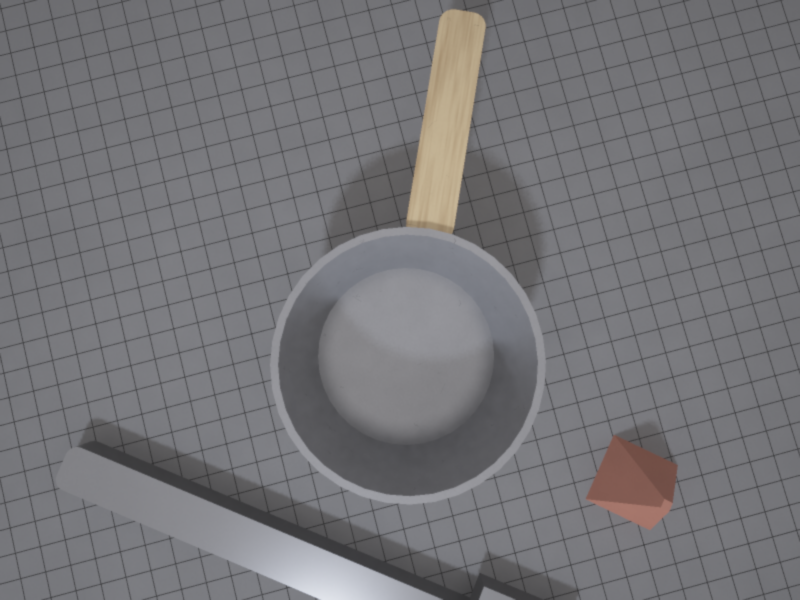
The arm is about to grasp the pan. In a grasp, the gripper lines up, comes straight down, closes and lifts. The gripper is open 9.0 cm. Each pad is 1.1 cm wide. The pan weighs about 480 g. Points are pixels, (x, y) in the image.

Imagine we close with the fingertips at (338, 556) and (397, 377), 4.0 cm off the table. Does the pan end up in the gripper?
Yes
